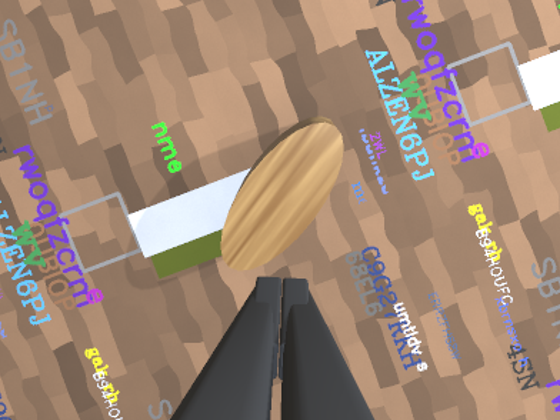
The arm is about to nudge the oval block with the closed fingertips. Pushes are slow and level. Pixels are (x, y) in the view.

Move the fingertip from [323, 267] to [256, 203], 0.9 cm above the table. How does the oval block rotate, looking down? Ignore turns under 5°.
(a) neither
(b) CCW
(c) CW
c
